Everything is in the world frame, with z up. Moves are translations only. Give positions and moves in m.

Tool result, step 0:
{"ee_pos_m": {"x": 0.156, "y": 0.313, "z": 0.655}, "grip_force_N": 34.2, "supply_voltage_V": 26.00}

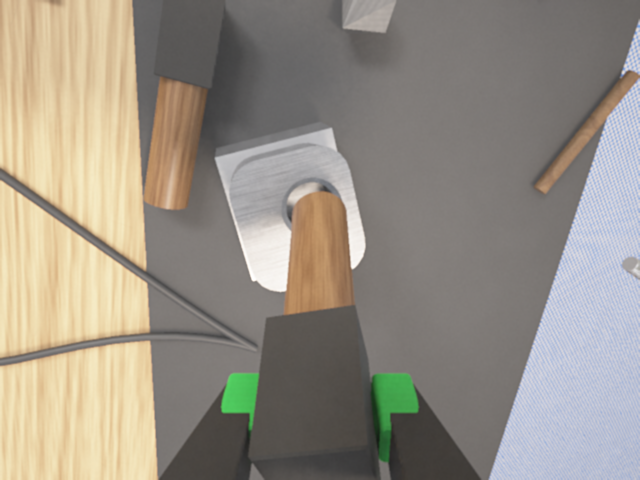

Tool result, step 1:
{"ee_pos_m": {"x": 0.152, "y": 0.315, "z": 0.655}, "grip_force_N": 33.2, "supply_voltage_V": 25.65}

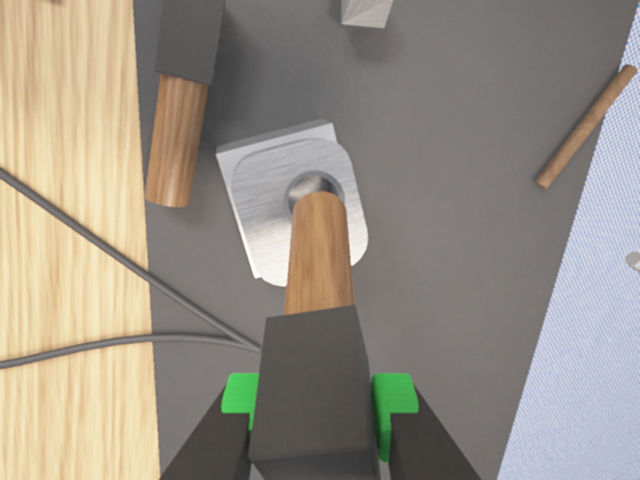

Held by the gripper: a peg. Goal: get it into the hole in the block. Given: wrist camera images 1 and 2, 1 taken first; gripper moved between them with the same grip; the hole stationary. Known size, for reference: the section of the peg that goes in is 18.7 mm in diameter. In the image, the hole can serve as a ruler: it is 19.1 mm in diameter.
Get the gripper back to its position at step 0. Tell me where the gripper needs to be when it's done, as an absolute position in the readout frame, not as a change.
{"x": 0.156, "y": 0.313, "z": 0.655}
